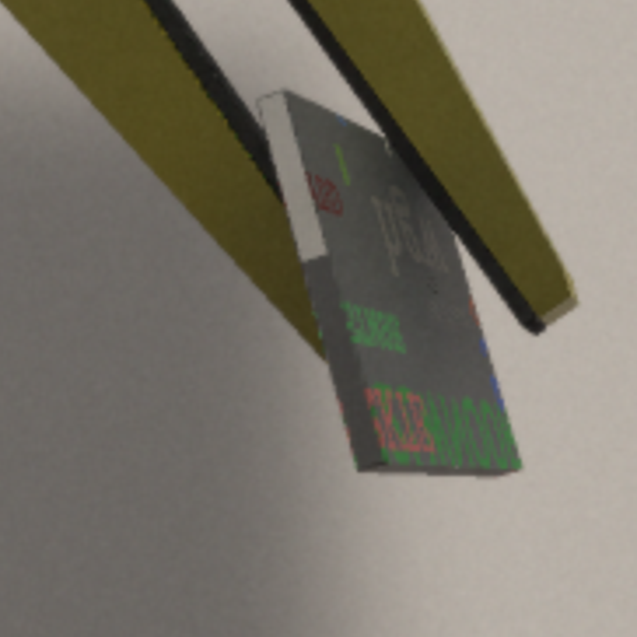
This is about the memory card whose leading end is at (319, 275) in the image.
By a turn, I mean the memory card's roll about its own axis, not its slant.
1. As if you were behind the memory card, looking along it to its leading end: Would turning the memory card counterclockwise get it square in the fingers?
No

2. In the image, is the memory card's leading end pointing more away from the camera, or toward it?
Toward
